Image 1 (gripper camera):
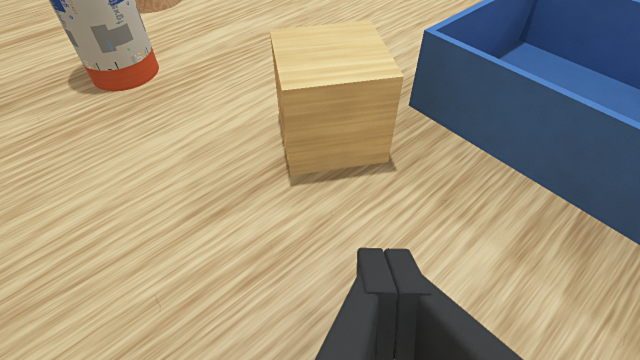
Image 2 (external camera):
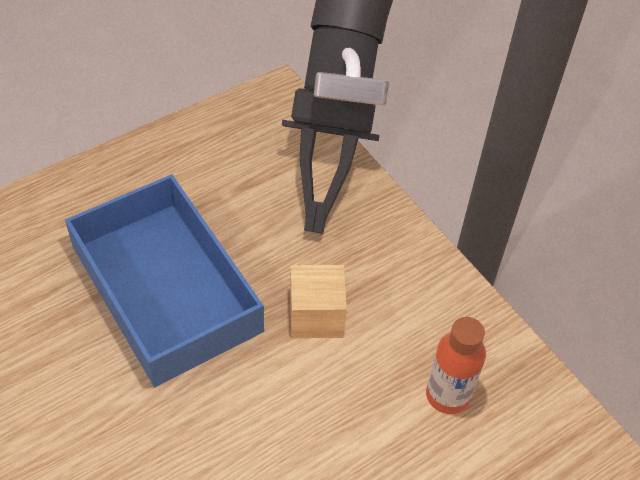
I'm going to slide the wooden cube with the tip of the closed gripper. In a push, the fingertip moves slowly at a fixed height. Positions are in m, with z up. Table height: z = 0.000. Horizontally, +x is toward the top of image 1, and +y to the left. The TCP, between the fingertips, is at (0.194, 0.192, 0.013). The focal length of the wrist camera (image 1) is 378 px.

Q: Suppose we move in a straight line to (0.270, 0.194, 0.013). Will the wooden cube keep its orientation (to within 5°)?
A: No

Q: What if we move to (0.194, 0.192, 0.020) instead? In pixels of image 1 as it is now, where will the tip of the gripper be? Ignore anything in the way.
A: (384, 269)

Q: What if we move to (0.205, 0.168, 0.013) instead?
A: (443, 252)
